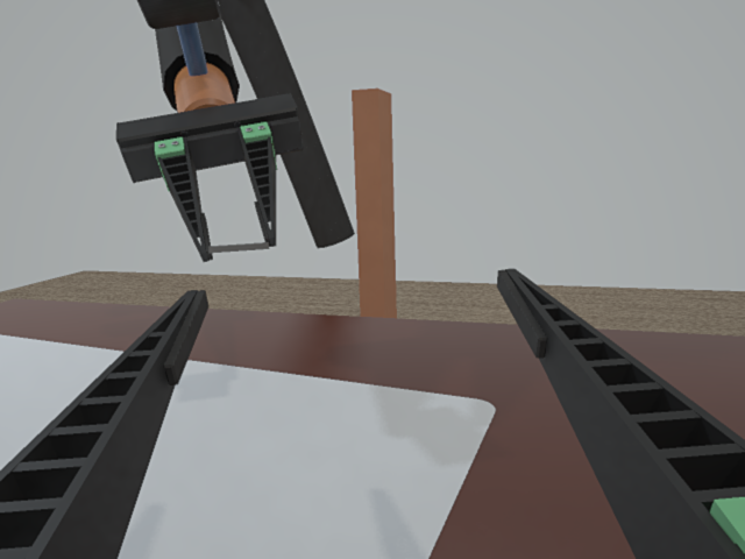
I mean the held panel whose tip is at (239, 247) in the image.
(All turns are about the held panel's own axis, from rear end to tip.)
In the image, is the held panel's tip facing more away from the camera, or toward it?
Toward
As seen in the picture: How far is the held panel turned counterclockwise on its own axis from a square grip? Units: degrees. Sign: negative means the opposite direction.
-8.9
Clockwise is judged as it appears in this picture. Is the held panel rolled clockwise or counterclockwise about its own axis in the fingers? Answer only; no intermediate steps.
Clockwise
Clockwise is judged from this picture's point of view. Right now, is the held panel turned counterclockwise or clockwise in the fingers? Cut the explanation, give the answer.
Clockwise
